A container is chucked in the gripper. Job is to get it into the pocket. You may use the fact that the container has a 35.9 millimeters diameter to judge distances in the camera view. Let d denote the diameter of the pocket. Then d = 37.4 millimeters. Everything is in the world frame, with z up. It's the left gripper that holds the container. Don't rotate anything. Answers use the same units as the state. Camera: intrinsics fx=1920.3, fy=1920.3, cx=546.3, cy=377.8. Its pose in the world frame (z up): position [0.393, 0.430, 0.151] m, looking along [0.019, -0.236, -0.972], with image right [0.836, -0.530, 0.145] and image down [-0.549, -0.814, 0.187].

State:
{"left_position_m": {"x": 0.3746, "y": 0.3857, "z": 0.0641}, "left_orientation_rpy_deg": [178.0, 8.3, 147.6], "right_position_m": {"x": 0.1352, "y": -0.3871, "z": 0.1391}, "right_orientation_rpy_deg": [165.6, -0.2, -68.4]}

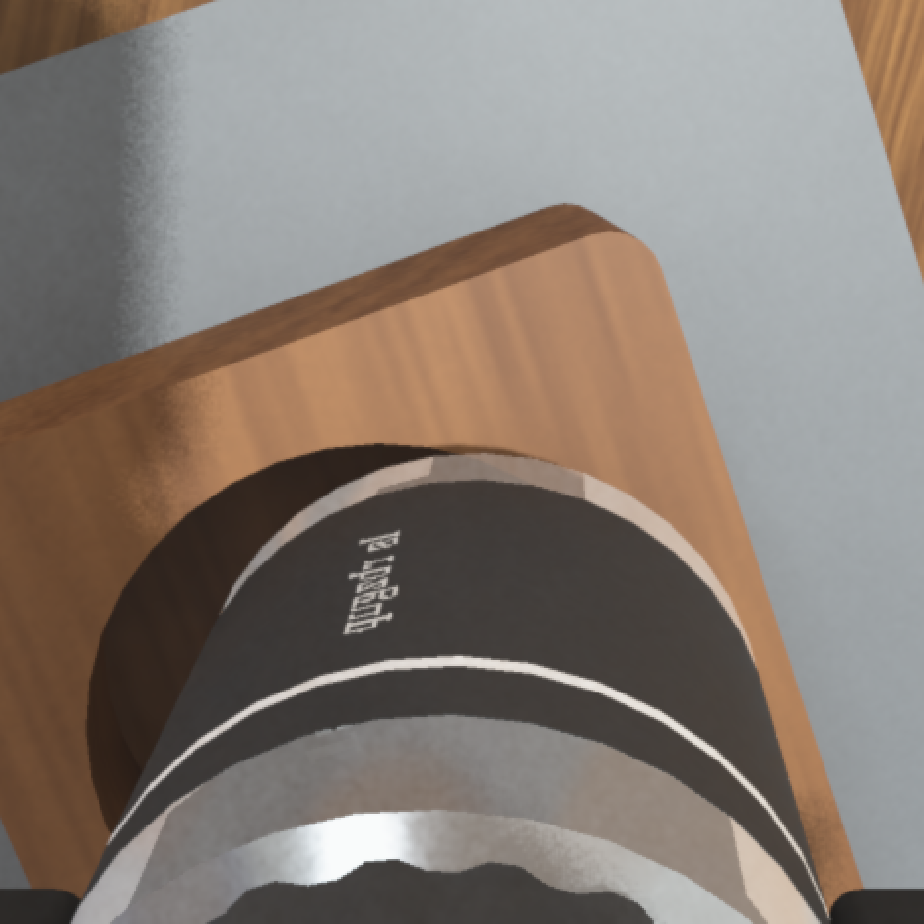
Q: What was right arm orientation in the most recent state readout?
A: [165.6, -0.2, -68.4]
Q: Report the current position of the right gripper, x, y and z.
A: {"x": 0.1352, "y": -0.3871, "z": 0.1391}
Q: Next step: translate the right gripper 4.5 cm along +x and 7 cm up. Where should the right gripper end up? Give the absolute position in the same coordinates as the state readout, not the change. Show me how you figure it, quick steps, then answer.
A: Now at {"x": 0.1352, "y": -0.3871, "z": 0.1391}
Move by {"x": 0.0450, "y": 0.0000, "z": 0.0700}
x: 0.1352 + 0.0450 = 0.1802
y: -0.3871 + 0.0000 = -0.3871
z: 0.1391 + 0.0700 = 0.2091
Final answer: {"x": 0.1802, "y": -0.3871, "z": 0.2091}
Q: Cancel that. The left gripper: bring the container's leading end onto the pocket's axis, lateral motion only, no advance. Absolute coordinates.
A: {"x": 0.3684, "y": 0.3882, "z": 0.0641}
